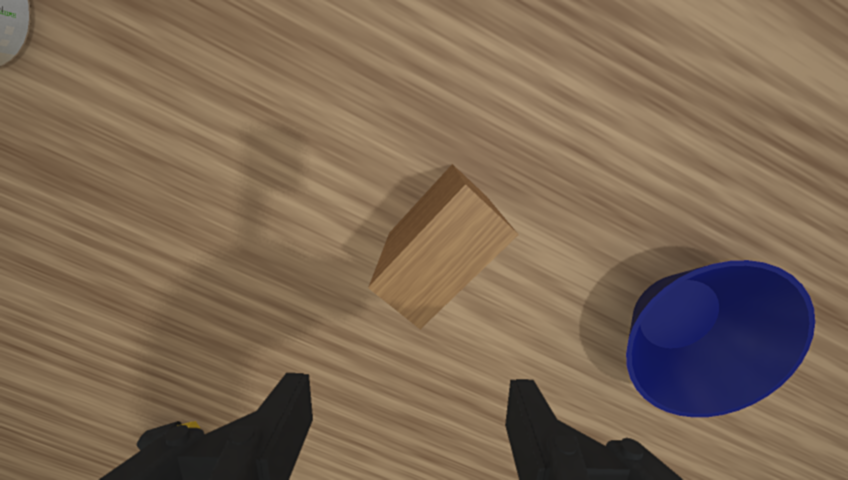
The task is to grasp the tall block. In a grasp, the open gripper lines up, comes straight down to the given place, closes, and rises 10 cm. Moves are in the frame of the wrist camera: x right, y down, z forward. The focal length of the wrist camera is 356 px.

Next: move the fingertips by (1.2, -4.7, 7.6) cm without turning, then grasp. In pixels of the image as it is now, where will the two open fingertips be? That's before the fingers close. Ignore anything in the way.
(381, 242) and (497, 245)

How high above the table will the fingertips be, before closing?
6.3 cm

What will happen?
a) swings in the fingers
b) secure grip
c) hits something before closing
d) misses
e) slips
b

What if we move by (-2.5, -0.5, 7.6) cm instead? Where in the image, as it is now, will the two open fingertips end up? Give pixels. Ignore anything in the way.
(310, 322) and (425, 325)

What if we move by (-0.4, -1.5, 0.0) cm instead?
(297, 347) and (493, 352)
